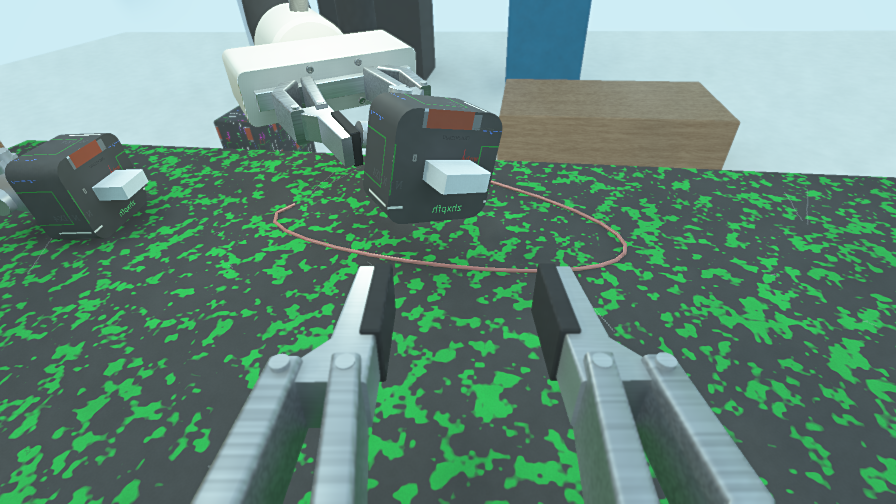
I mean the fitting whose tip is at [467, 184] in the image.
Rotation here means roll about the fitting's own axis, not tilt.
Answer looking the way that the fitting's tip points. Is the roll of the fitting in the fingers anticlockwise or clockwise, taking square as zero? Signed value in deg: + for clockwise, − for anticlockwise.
-14
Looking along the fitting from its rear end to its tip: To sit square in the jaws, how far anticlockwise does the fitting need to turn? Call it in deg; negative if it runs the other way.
-14
